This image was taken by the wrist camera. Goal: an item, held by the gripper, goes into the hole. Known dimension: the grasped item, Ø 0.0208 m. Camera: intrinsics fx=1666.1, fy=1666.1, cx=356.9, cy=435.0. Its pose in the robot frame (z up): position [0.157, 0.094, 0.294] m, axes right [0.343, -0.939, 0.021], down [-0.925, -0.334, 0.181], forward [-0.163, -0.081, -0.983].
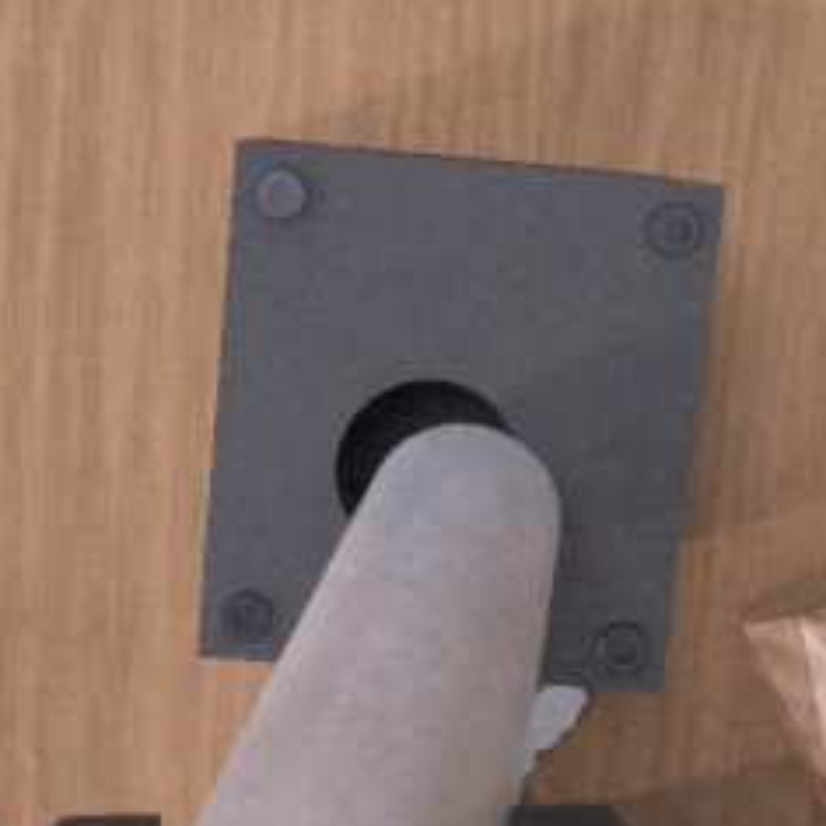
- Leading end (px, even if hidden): (465, 511)
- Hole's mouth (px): (427, 471)
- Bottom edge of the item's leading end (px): (465, 583)
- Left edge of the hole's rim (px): (334, 472)
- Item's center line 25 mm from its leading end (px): (437, 595)
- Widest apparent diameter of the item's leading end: 155 px
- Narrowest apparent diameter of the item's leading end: 144 px
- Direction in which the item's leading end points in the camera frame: [0.17, -0.28, 0.95]

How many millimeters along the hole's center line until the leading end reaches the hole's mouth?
Hard to tell from nearly end-on: about 8 to 28 mm. A side view would help.
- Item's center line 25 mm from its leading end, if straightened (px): (487, 571)
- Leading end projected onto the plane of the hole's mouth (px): (455, 485)

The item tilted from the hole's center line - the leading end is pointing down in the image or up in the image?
Up

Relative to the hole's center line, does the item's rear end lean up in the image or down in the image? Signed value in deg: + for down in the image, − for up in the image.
6

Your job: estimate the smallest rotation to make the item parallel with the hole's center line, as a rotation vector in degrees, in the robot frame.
[8, 9, 0]

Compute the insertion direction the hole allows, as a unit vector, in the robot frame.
[0.00, 0.00, -1.00]

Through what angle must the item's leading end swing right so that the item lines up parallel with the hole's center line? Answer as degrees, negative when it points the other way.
-11

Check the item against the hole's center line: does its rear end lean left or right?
Left

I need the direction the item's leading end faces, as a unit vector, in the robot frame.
[0.16, -0.14, -0.98]

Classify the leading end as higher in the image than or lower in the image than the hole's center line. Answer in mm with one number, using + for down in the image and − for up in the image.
1.7
